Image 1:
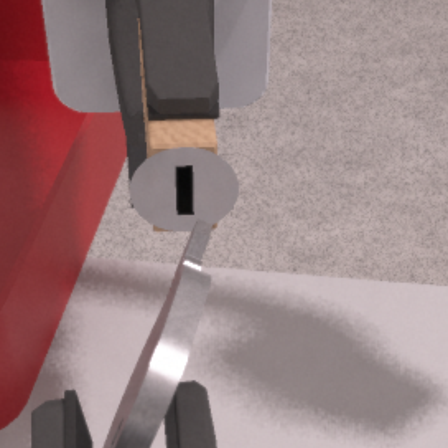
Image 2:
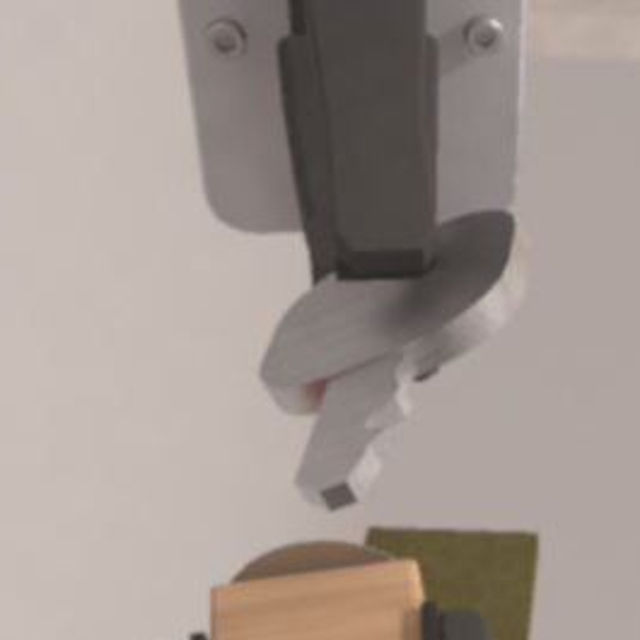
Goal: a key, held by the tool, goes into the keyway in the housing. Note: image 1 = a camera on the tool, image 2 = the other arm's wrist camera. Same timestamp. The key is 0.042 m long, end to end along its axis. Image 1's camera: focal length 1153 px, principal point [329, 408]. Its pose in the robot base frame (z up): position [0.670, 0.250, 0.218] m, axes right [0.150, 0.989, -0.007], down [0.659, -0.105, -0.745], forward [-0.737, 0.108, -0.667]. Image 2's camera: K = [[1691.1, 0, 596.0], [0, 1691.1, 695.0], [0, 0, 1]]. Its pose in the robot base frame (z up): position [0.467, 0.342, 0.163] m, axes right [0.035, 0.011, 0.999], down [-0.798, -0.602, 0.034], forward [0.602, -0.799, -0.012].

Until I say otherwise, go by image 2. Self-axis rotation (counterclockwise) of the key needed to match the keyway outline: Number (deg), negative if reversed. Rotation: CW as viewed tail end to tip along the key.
+20.9
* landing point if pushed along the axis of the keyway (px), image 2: [344, 590]
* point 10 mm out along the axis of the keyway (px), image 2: [317, 503]
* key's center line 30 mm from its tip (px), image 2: [394, 312]
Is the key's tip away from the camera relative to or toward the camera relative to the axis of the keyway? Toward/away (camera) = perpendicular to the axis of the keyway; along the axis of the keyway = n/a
toward
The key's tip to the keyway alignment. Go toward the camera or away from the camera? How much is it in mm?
away, 1.6 mm
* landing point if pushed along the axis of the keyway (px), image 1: [195, 179]
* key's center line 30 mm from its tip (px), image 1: [147, 390]
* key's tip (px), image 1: [201, 228]
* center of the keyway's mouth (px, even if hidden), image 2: [322, 607]
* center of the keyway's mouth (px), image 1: [184, 190]
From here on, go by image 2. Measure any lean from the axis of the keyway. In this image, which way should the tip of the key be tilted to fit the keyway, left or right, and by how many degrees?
Right, 11.3 degrees
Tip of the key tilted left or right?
Left
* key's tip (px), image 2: [338, 496]
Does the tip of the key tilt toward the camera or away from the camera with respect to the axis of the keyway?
toward
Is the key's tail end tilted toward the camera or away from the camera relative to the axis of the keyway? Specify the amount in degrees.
away, 13.8°
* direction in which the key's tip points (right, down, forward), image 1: [0.10, -0.66, 0.75]
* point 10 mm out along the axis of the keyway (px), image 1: [190, 245]
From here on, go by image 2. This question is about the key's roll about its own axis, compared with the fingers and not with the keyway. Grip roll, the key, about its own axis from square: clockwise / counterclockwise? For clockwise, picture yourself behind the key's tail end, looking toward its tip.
clockwise
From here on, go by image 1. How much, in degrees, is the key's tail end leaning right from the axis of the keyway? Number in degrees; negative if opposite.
-14.2
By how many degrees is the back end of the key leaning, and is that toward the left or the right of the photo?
14.2°, toward the left.
